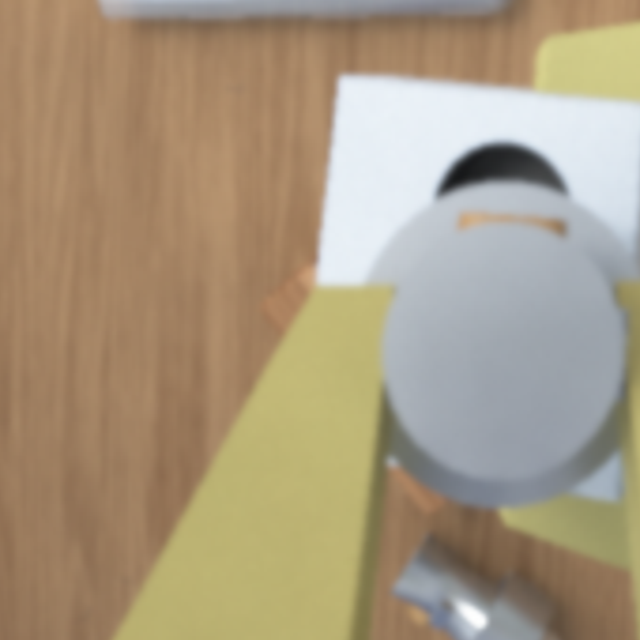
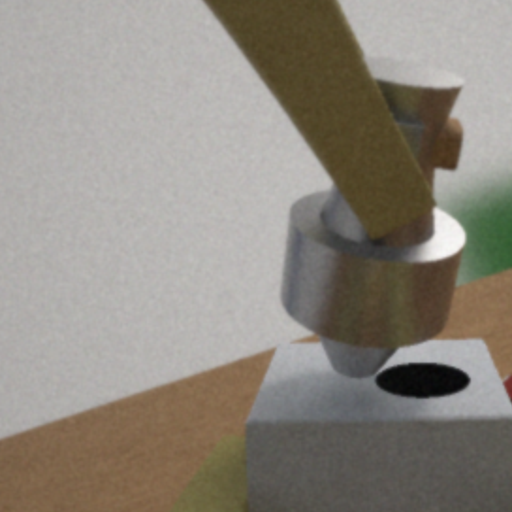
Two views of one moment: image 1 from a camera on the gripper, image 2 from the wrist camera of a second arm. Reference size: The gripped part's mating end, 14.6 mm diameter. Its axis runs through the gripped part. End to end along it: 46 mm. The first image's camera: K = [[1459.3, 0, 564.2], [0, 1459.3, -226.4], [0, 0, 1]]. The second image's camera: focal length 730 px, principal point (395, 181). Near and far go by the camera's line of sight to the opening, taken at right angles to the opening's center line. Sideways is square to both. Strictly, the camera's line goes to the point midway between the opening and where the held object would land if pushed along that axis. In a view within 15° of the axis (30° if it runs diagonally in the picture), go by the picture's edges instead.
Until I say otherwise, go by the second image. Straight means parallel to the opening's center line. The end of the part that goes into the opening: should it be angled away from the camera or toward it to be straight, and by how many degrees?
Toward the camera, 13°

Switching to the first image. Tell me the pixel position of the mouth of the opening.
(501, 216)

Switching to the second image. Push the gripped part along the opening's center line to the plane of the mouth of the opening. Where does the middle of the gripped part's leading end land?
(355, 385)

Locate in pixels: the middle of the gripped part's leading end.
(354, 363)

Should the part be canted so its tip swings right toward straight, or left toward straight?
Right

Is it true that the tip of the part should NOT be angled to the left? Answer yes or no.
yes

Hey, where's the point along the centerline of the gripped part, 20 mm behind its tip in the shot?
(373, 247)

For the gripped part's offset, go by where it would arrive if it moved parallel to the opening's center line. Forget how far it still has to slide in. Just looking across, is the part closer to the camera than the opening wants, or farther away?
closer

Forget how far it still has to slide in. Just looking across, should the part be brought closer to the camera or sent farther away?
farther away

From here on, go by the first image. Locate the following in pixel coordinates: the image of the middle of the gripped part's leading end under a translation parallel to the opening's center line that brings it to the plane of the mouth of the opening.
(512, 327)

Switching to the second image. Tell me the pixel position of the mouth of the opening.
(422, 379)

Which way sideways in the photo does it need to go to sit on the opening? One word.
right

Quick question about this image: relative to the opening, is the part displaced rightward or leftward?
It's displaced leftward.

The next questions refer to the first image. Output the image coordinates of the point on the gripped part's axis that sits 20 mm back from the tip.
(503, 338)

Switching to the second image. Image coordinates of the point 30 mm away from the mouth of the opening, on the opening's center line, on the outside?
(421, 192)

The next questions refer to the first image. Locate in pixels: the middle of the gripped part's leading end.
(504, 333)

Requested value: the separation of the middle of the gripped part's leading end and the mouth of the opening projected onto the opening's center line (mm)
3.6

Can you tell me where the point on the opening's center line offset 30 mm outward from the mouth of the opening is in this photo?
(412, 250)
